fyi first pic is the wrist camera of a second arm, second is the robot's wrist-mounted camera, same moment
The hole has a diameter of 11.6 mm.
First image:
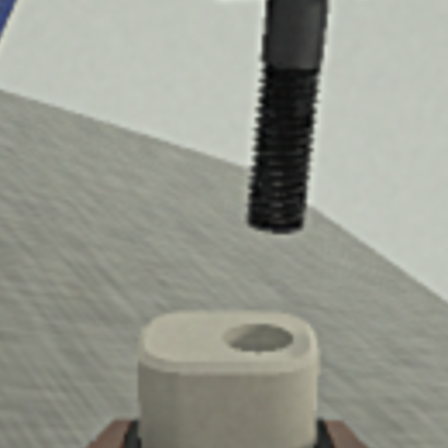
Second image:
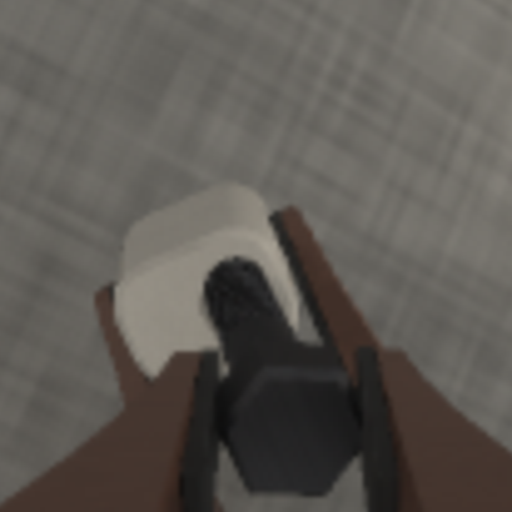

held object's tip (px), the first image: (274, 224)
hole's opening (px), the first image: (257, 337)
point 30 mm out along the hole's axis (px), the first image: (260, 155)
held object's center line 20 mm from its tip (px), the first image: (287, 105)
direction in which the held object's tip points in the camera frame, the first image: [-0.08, 0.92, 0.39]
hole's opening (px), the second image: (235, 304)
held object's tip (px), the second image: (235, 287)
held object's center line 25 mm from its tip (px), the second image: (258, 344)
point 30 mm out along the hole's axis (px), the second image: (242, 369)
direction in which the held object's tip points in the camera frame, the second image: [-0.16, -0.20, 0.97]
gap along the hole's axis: 1.68 cm
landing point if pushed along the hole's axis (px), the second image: (232, 256)
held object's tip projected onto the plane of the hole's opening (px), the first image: (272, 319)
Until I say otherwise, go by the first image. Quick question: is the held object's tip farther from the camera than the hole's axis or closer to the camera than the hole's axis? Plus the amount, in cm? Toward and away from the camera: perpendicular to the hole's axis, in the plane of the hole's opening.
0.79 cm farther
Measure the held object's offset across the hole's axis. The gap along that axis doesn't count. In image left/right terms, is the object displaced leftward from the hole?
No
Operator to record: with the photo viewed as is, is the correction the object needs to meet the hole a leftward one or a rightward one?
Leftward
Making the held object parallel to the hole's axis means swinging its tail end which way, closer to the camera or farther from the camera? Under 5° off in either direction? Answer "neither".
neither
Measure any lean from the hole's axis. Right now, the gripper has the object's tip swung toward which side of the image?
Left
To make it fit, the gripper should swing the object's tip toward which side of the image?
Right
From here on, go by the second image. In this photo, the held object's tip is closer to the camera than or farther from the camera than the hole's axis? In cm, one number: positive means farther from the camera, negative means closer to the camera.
-0.83
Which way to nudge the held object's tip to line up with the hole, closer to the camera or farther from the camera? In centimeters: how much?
0.83 cm farther
